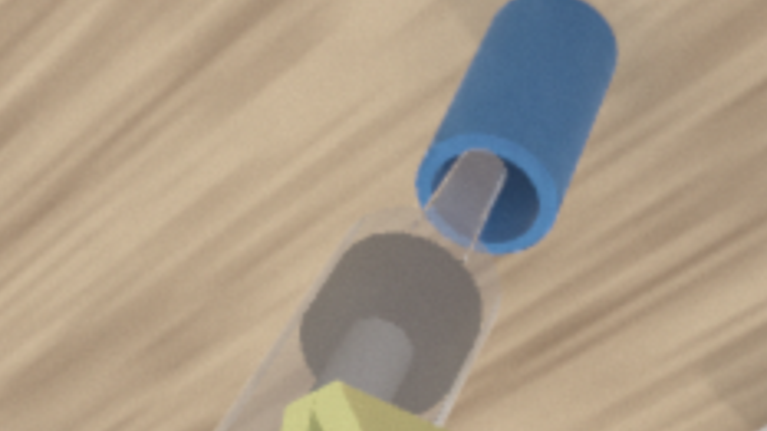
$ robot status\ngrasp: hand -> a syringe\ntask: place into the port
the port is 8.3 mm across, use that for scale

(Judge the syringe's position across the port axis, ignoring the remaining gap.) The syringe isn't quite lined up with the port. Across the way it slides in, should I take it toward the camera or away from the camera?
away
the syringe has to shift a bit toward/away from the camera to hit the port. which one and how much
away, 4.1 mm
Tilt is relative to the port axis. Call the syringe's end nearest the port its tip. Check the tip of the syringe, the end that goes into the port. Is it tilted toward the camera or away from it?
Away from it
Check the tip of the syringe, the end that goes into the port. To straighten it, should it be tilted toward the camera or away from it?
Toward the camera
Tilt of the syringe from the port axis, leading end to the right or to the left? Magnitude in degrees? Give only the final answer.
right, 3 degrees
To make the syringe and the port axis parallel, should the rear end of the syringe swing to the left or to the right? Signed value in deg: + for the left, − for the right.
-3
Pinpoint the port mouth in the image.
[484, 198]
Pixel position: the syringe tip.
[481, 170]
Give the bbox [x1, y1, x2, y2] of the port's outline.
[430, 152, 539, 243]
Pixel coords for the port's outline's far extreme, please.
[466, 237]
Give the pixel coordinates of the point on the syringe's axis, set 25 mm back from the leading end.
[378, 347]
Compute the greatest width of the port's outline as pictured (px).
112 px
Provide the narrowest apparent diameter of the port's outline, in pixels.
88 px
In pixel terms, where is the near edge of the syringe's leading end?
[490, 150]
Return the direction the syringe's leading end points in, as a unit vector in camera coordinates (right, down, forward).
[0.38, -0.50, 0.78]
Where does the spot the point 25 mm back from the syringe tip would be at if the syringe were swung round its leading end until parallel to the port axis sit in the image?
[381, 388]
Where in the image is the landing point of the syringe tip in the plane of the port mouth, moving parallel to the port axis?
[489, 151]
